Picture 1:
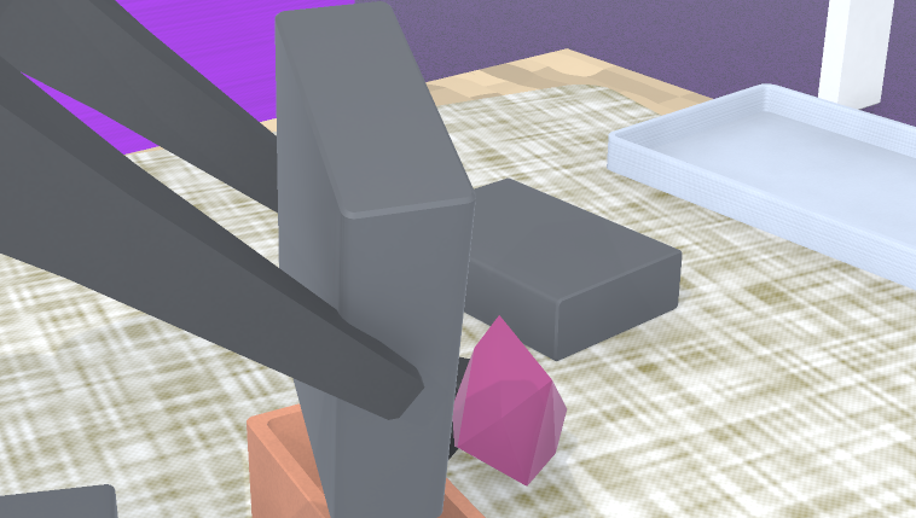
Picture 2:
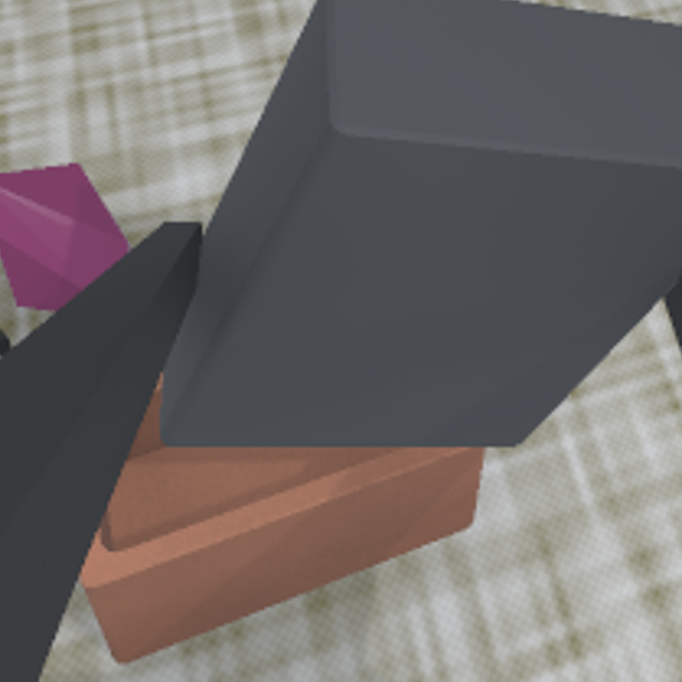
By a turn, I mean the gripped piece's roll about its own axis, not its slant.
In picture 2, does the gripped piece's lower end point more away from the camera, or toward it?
away

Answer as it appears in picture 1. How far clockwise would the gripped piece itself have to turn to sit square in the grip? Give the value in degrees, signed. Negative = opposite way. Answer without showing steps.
+7

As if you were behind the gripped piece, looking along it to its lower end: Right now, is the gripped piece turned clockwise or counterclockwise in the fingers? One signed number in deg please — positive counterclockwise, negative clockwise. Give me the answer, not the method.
+7
